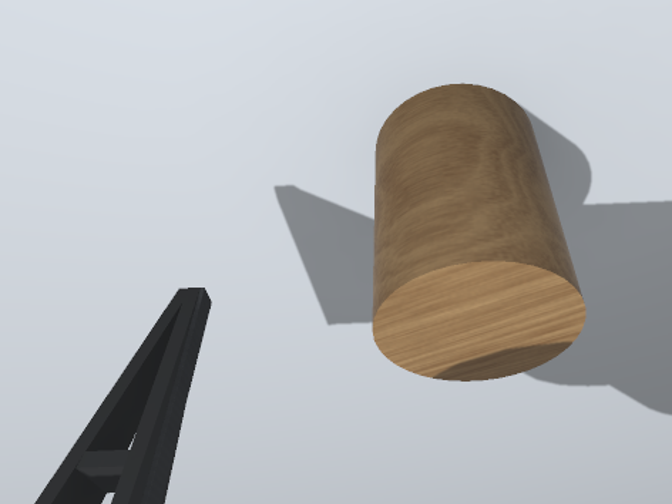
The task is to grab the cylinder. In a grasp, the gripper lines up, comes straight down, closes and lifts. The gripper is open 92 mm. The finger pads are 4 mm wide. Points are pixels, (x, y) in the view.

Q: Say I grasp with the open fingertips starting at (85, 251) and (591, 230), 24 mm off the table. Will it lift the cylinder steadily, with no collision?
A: Yes
